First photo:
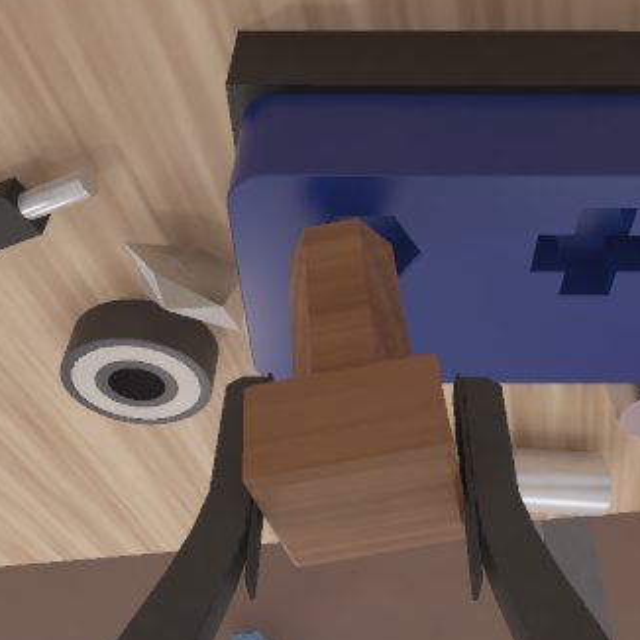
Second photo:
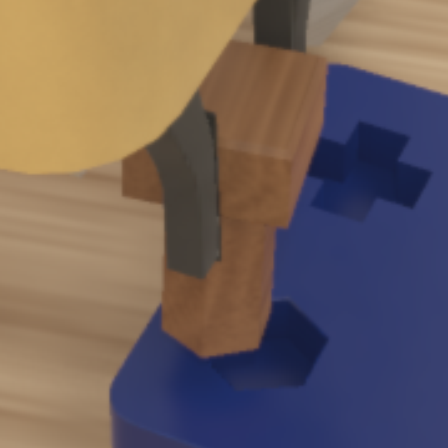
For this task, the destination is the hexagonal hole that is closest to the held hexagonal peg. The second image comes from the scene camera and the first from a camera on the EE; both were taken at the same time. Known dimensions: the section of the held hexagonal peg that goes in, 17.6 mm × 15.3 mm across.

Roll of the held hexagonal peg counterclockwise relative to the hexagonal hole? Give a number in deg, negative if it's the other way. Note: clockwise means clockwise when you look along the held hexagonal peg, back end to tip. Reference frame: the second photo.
10
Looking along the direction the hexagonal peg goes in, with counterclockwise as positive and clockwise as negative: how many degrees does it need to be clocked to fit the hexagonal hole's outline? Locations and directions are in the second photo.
-10°
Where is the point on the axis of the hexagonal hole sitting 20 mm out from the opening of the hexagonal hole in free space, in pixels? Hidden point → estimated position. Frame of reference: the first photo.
(362, 343)
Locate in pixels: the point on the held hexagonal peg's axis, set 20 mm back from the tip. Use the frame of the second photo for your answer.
(220, 224)
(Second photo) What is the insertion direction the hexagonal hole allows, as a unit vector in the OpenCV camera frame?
[0.03, 0.78, 0.62]
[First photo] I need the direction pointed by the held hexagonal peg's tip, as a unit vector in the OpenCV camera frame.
[-0.10, -0.69, 0.72]
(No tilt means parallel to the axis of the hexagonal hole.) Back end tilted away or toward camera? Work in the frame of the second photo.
away
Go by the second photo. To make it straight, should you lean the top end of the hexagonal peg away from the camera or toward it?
toward
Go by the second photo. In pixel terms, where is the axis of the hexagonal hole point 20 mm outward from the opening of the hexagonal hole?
(263, 254)
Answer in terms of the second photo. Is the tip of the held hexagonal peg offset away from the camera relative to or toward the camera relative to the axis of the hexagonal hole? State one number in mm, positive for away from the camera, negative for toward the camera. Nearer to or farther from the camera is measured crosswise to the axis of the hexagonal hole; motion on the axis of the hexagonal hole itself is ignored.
-1.0
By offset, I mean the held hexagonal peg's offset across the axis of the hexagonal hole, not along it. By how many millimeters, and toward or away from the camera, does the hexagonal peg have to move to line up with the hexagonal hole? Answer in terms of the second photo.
1.0 mm away from the camera.
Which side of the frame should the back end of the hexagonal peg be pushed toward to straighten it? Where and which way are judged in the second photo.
Left
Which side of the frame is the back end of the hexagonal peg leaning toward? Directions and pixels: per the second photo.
Right
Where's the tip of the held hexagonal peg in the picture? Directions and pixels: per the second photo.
(215, 322)
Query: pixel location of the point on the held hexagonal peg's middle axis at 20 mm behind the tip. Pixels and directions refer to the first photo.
(349, 348)
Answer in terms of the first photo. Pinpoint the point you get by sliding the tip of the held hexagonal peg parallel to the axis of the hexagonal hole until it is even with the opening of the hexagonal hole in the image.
(340, 228)
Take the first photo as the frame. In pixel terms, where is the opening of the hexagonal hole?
(362, 253)
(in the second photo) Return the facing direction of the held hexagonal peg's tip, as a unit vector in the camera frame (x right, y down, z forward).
[-0.01, 0.84, 0.55]
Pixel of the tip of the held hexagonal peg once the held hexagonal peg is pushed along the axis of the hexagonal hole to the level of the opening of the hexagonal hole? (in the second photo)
(216, 347)
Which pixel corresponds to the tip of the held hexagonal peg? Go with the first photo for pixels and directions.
(339, 252)
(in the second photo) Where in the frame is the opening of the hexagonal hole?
(262, 342)
